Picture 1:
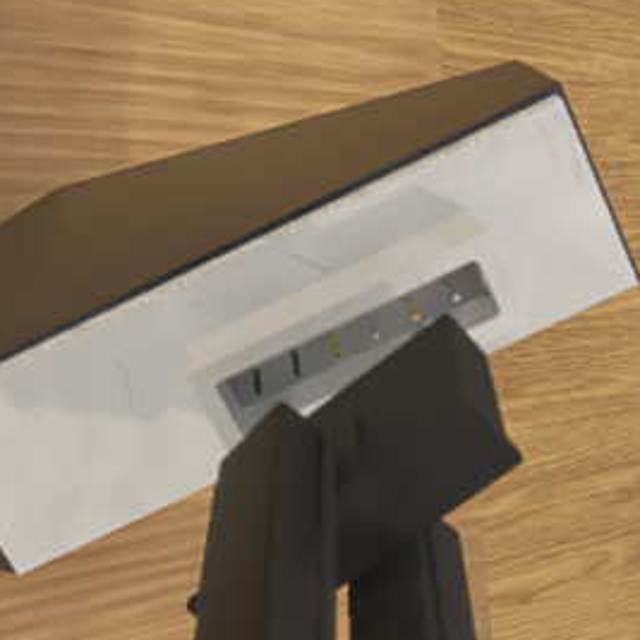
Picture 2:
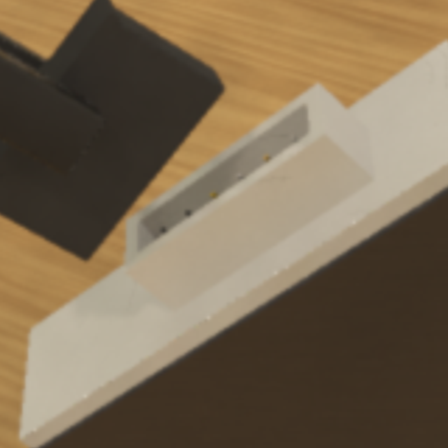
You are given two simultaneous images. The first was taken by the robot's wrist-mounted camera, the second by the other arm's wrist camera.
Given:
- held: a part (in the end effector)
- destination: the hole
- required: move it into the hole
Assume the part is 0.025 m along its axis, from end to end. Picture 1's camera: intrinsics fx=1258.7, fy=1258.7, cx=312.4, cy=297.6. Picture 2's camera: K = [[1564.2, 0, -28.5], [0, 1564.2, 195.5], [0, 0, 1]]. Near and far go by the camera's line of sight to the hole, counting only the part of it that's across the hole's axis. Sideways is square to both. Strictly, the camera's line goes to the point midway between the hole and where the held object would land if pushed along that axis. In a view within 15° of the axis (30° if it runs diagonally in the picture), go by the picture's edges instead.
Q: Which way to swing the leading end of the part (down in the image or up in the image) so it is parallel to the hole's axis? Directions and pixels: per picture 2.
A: down
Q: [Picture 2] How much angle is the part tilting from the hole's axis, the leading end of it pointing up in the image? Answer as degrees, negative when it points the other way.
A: 8.6
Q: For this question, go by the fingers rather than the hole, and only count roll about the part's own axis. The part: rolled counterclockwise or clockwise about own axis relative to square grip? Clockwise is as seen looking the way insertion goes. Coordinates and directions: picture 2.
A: clockwise
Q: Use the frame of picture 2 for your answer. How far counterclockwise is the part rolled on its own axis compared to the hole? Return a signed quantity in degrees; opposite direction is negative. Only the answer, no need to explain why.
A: 15.4
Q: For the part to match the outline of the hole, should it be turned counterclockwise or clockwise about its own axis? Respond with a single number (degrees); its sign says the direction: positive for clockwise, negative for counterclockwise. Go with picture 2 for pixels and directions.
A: 15.4
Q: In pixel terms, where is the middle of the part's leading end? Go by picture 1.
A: (347, 422)
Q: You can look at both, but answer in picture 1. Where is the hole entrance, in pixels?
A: (358, 349)
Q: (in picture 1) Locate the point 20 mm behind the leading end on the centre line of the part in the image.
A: (349, 512)
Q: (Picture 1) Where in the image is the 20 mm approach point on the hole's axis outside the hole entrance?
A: (375, 404)
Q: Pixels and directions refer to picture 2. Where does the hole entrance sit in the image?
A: (219, 179)
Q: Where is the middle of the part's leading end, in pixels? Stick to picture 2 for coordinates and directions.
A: (150, 167)
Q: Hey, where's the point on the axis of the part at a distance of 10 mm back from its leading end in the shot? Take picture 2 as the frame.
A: (103, 140)
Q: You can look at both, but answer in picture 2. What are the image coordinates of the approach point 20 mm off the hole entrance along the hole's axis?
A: (139, 111)
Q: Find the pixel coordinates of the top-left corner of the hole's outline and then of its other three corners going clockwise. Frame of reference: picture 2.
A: (137, 222), (306, 101), (310, 132), (136, 253)
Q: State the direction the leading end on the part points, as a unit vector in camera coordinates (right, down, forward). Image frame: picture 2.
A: [0.82, 0.45, 0.36]
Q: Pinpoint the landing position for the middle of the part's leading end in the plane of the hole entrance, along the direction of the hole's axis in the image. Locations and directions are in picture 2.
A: (199, 208)
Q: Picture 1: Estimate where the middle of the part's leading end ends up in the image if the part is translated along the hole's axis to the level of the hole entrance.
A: (338, 387)
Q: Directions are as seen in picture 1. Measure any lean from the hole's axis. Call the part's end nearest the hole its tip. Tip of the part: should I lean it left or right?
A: Left.
